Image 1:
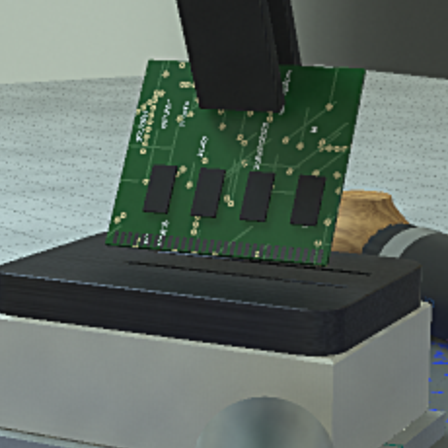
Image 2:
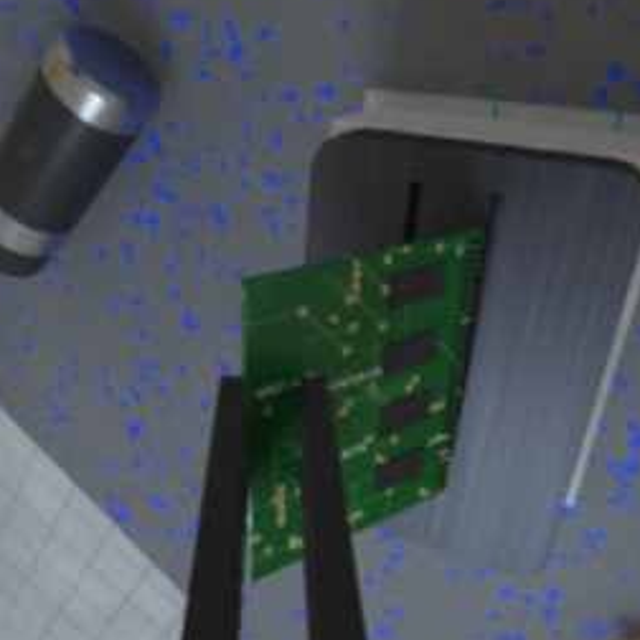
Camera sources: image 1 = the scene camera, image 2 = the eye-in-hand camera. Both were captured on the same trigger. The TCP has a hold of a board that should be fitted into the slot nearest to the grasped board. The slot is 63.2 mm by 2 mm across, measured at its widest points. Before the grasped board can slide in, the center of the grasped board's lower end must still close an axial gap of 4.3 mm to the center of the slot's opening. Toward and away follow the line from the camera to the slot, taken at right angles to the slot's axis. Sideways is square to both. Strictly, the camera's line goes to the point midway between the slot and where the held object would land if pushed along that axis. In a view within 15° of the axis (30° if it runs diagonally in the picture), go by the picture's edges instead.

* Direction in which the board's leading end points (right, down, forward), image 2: [0.83, -0.25, 0.50]
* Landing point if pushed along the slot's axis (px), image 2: (464, 362)
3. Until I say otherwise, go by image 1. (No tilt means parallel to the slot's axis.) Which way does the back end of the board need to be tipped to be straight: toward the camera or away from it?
The back end needs to be tipped toward the camera.
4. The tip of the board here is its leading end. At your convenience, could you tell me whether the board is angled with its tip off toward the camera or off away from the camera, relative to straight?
Toward
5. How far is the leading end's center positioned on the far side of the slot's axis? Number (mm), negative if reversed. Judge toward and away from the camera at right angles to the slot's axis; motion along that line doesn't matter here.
2.8
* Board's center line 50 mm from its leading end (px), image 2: (267, 440)
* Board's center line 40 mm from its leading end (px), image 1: (243, 114)
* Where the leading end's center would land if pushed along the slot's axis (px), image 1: (212, 271)
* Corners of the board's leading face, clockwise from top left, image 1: (108, 244), (321, 264), (323, 266), (110, 246)
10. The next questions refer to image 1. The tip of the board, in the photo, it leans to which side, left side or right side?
left
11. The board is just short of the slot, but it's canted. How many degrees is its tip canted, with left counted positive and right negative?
+11°
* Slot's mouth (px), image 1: (232, 273)
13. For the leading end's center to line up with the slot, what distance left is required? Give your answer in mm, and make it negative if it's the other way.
-5.1
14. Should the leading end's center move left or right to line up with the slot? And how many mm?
Right, 5.1 mm
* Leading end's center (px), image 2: (459, 370)
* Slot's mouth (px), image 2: (469, 339)
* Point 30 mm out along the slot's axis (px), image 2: (432, 399)
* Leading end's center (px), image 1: (212, 255)
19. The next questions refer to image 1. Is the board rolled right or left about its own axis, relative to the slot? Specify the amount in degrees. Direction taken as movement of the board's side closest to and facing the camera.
Right, 3°
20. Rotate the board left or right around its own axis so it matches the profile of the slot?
Left
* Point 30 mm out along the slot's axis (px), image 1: (233, 159)
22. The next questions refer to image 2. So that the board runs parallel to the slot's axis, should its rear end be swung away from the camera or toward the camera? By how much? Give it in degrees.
Toward, 11°
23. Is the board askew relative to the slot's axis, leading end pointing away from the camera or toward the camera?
Toward
